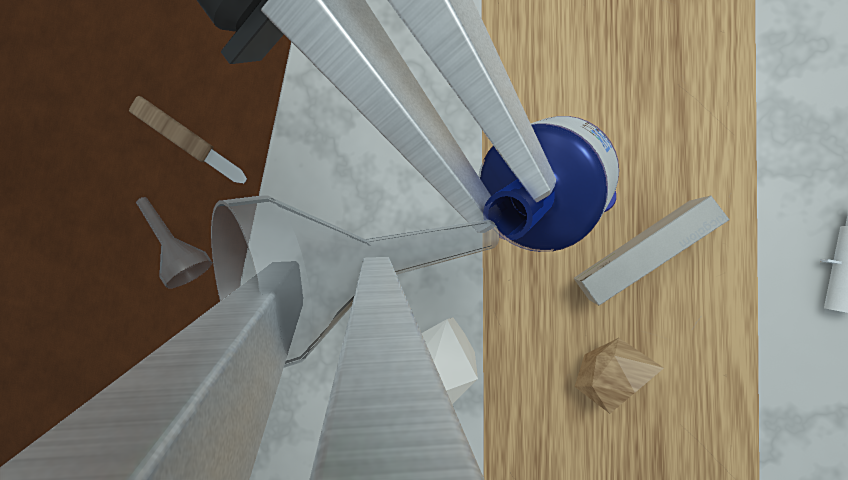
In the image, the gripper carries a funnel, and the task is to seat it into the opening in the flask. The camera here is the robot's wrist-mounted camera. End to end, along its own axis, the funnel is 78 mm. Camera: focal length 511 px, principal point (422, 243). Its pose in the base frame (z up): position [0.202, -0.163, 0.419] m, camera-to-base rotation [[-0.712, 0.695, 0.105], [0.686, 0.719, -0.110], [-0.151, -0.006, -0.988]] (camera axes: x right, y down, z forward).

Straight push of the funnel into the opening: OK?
Not yet. Tilt the funnel's back end 29° right, pivoting on its leading end. Move the funnel 4.2 mm right and 5.4 mm toward the top of the picture. Then slide it straight in.
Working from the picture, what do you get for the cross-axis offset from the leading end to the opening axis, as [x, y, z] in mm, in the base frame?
[-6.2, -0.2, 2.9]
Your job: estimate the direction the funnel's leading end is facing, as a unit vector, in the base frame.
[-0.65, 0.38, -0.66]
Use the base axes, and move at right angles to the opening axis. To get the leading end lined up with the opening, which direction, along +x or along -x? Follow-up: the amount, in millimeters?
-x, 6.2 mm
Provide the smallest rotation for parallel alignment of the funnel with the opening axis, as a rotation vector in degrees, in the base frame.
[-21, -18, 10]
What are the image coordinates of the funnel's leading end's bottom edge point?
(488, 248)
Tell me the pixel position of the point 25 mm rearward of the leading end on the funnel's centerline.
(423, 248)
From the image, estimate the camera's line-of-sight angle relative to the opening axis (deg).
22°
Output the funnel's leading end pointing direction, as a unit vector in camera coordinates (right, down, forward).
[0.82, -0.17, 0.55]
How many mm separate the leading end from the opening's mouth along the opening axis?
4.6 mm
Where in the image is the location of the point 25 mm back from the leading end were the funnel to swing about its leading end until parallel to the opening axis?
(459, 259)
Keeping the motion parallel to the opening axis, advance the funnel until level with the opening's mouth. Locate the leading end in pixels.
(493, 230)
